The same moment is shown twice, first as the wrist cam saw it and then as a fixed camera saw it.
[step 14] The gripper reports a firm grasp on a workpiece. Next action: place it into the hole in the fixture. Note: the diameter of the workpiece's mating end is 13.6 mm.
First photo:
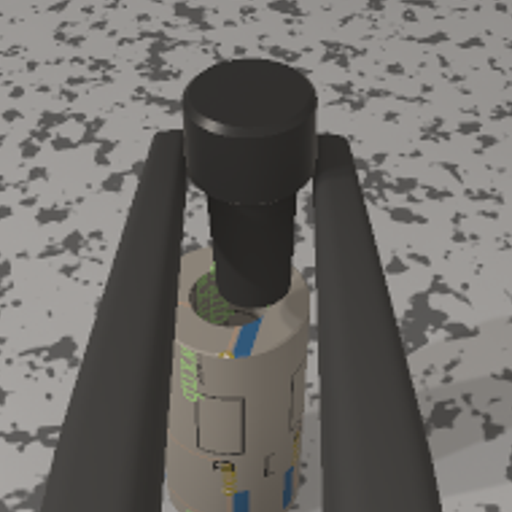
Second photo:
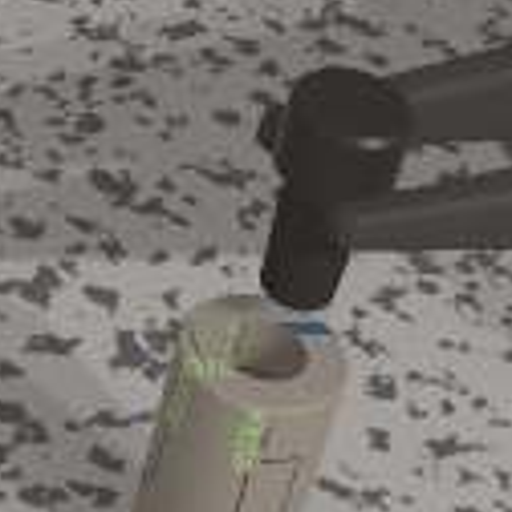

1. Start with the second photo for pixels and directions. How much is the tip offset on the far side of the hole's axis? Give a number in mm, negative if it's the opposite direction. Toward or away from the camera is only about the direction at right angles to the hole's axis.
6.6

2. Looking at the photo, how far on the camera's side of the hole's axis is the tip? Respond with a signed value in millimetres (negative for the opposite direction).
-6.6

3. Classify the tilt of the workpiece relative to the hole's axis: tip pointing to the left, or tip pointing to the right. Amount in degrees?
1 deg left

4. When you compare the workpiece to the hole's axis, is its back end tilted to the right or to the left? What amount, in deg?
1 deg right

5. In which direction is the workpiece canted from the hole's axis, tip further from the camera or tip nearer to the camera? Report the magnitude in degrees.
1 deg further

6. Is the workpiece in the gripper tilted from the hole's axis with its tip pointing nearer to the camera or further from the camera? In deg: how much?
1 deg further
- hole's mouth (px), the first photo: (230, 296)
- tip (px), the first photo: (253, 281)
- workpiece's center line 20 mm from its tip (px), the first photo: (251, 186)
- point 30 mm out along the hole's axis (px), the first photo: (229, 158)
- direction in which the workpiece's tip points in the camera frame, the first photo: [0.01, 0.78, 0.62]
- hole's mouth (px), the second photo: (263, 350)
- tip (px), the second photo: (297, 285)
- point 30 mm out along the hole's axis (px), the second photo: (305, 205)
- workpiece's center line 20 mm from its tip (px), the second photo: (327, 189)
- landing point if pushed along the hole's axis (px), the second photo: (284, 328)
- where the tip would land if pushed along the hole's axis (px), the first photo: (253, 321)
